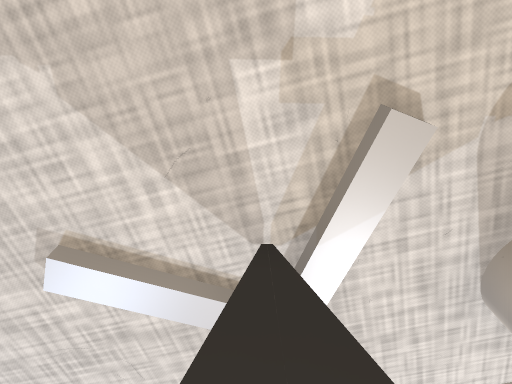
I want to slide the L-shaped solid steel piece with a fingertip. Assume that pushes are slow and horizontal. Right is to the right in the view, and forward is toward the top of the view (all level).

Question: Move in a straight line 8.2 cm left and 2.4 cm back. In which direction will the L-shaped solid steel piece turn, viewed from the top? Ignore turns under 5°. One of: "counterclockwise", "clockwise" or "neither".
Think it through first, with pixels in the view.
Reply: The push goes from [266, 253] to [114, 292].
In the view, it goes mostly left.
The center of mass is at [253, 270].
The push's line passes above the center of mass.
Pushing left, above the center of mass, turns it counterclockwise.
Answer: counterclockwise
